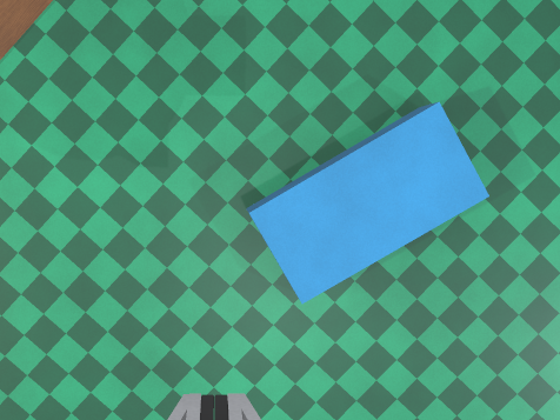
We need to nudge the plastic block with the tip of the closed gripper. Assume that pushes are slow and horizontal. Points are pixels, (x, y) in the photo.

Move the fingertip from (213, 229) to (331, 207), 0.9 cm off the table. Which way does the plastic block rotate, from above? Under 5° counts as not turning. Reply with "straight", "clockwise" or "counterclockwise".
straight
